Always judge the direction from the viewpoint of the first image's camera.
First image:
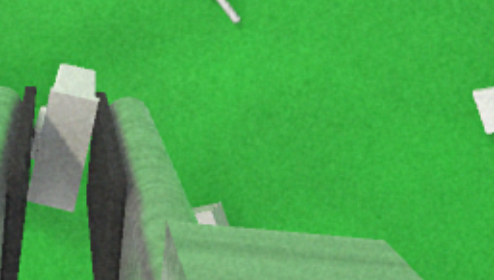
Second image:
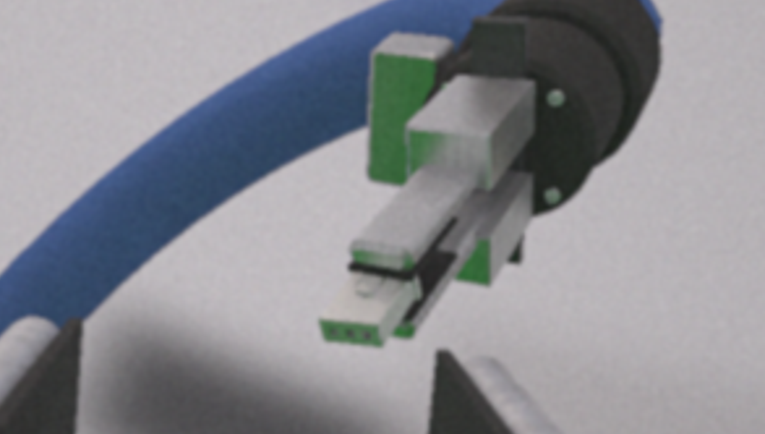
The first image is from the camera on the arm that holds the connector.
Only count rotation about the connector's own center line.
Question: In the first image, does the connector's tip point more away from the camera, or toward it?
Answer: away

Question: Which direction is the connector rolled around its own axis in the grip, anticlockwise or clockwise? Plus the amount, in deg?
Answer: clockwise, 8 deg

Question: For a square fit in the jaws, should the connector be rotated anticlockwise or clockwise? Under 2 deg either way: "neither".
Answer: anticlockwise
